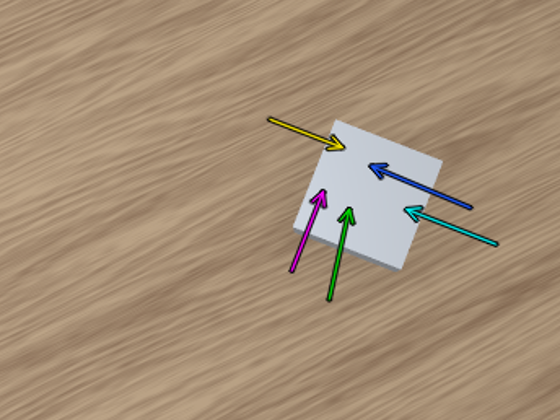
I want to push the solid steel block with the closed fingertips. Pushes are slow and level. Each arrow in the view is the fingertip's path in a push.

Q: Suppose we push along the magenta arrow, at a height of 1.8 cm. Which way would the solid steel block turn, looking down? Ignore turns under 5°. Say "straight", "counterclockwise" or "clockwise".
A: clockwise
